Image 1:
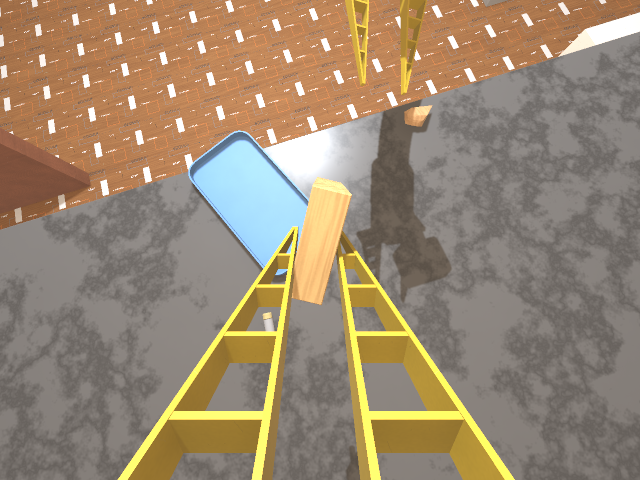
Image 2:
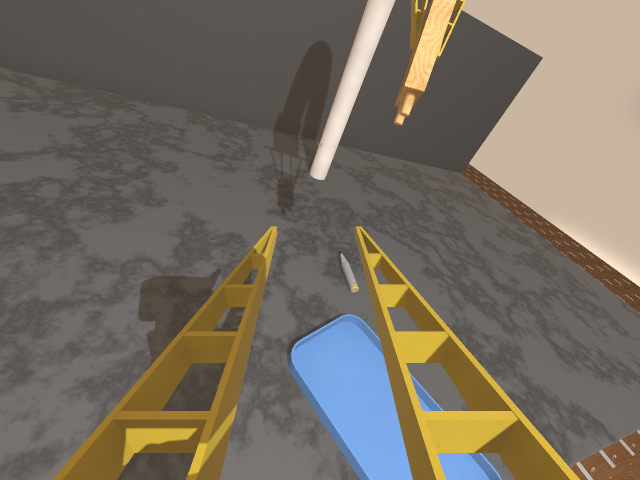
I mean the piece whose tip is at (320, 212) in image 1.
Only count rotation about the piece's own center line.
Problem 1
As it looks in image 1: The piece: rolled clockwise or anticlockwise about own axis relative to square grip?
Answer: Clockwise

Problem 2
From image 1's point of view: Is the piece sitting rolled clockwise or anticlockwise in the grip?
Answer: Clockwise
